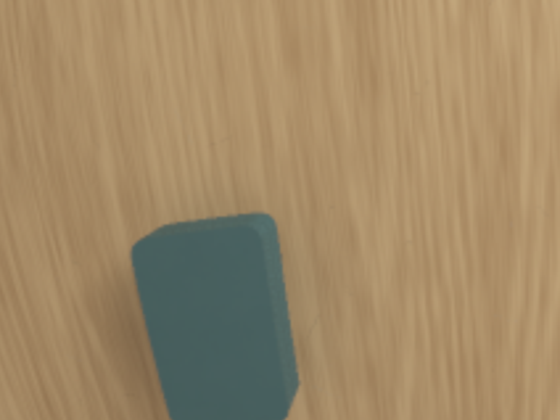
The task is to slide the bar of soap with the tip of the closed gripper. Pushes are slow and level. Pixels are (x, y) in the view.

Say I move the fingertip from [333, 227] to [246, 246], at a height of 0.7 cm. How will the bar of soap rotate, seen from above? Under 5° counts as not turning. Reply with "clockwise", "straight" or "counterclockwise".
counterclockwise

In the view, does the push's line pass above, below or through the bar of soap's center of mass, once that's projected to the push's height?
Above it

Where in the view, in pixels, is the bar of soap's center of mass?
[219, 323]

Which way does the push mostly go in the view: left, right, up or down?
left
